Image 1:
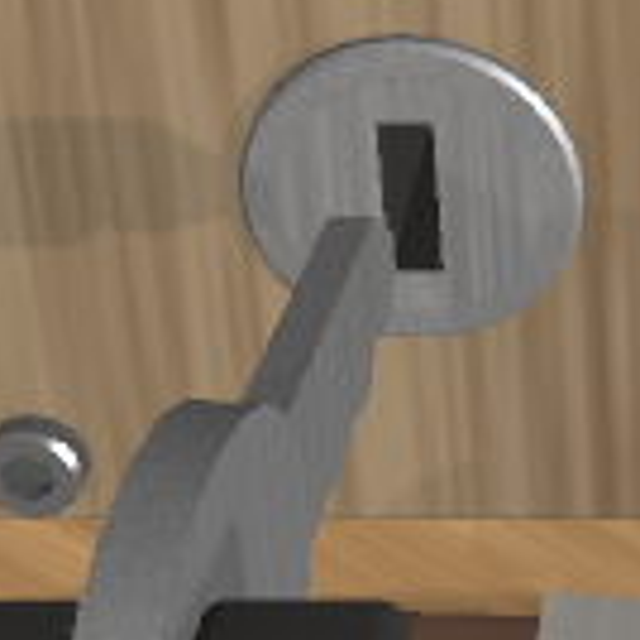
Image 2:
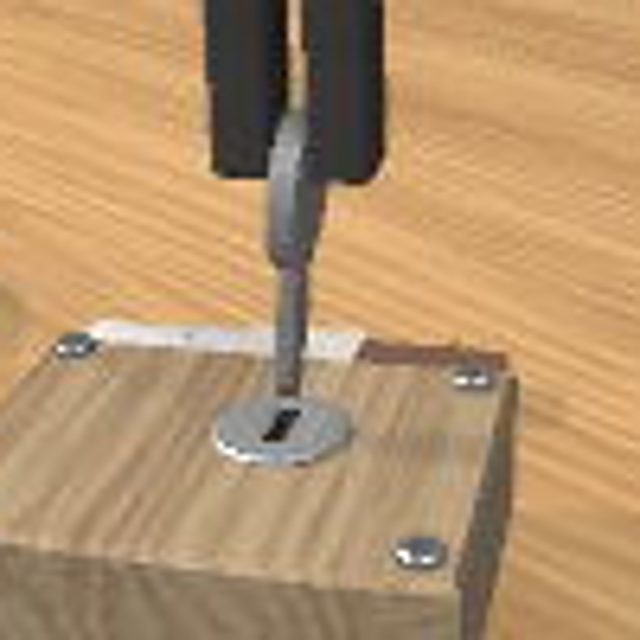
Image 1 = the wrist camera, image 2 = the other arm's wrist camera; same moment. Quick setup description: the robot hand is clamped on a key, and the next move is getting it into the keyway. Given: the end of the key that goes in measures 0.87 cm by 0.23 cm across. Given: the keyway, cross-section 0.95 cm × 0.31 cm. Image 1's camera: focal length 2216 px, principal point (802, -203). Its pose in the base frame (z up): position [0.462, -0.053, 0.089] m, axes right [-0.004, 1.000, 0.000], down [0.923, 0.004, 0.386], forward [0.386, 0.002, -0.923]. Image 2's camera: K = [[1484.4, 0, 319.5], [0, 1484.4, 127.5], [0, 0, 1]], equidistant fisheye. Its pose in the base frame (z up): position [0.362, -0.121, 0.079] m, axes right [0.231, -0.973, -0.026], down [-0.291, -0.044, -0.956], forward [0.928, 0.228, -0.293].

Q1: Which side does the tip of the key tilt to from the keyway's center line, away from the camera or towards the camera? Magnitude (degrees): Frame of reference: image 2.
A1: away, 1°
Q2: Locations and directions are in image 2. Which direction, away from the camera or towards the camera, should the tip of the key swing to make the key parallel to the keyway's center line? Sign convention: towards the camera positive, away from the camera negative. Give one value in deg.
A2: 1
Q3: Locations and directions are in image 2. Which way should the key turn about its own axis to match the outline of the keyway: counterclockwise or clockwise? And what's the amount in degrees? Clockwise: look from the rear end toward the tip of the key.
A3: 0°
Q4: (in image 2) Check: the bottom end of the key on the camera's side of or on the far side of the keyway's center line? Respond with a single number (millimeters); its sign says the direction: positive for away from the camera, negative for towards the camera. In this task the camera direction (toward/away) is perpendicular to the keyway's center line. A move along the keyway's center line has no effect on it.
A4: 0.0
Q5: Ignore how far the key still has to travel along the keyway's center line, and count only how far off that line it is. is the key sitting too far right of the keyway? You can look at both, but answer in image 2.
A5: yes
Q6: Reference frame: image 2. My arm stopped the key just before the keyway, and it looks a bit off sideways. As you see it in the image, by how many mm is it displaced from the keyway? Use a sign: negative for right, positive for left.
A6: -1.3 mm
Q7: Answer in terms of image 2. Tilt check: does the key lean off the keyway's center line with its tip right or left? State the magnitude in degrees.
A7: left, 4°
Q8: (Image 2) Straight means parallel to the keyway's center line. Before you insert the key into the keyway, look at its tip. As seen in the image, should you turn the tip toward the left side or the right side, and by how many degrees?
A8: The right side, 4 degrees
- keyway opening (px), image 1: (410, 197)
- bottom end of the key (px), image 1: (372, 254)
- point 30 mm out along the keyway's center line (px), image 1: (294, 591)
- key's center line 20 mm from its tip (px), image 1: (260, 516)
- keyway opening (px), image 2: (281, 425)
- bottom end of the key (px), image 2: (290, 392)
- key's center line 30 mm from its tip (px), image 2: (299, 176)
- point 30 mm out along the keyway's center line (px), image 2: (273, 213)
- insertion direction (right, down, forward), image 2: [0.03, 0.96, 0.29]
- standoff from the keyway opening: 4.8 mm
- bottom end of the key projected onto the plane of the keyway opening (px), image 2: (291, 425)
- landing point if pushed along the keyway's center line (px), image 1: (388, 203)
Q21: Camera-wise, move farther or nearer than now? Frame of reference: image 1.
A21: Nearer
